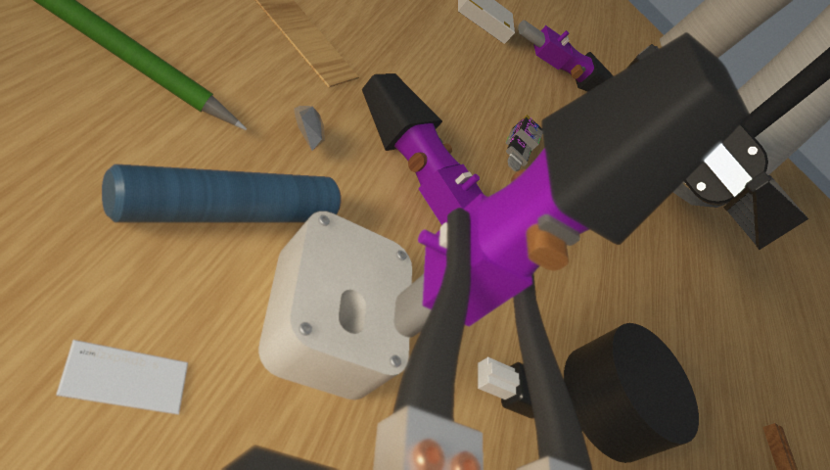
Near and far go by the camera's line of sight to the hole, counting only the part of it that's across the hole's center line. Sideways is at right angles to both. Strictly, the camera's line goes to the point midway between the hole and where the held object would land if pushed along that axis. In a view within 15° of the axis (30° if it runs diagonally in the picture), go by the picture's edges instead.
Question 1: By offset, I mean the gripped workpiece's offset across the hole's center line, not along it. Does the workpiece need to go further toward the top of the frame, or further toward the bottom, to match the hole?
Further toward the top
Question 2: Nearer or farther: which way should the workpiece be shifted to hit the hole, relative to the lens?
Farther
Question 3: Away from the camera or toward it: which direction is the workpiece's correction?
Away from the camera.
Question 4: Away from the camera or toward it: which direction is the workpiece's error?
Toward the camera.
